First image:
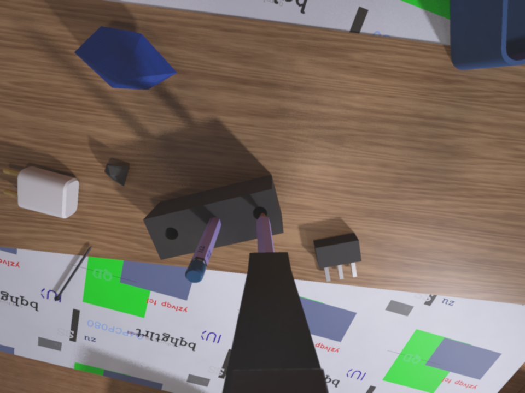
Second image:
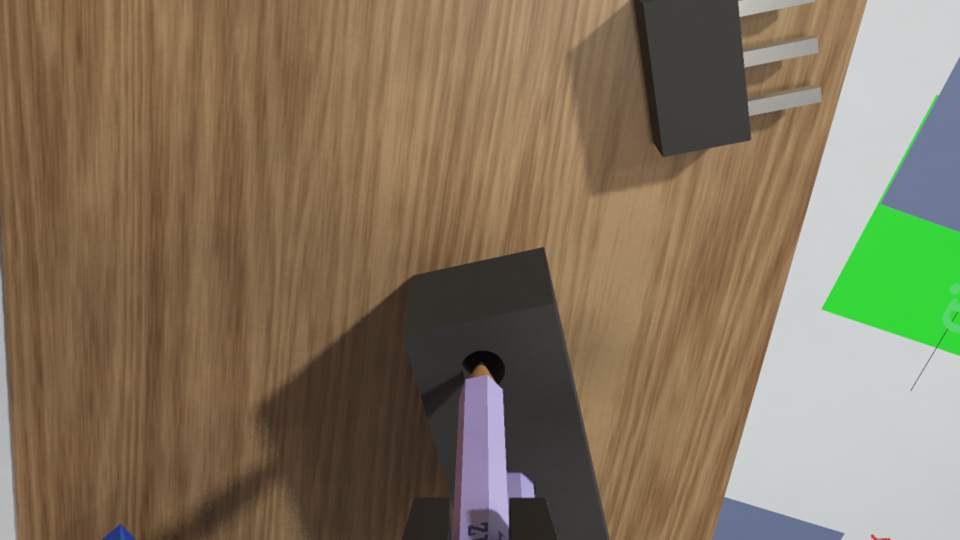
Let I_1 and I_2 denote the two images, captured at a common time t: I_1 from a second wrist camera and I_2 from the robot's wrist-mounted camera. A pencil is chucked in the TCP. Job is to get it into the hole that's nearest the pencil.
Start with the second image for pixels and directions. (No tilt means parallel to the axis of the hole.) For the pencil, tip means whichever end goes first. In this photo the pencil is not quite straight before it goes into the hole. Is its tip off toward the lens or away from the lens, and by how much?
Away from the lens, 3°
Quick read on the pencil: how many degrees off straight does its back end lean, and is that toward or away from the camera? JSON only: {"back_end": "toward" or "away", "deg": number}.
{"back_end": "toward", "deg": 3}
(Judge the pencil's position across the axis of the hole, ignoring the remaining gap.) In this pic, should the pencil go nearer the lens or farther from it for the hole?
Farther
